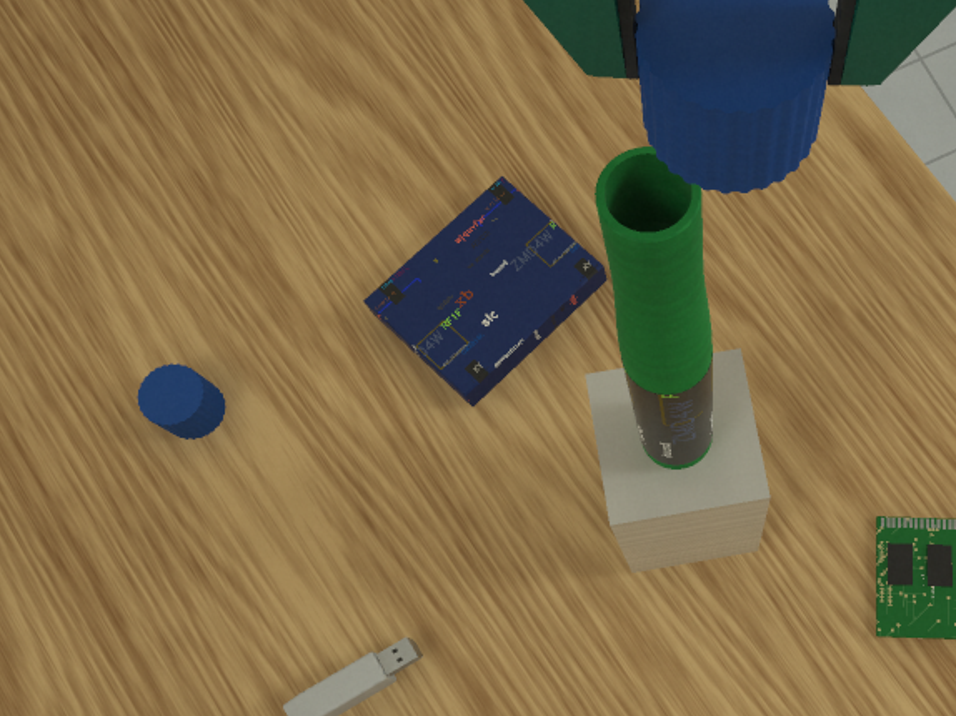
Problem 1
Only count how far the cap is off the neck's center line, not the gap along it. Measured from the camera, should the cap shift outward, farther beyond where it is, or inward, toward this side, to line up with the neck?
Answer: Outward
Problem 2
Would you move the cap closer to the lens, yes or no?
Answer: No
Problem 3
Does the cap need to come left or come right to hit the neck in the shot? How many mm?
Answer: Left, 12 mm
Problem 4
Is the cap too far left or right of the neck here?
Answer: right
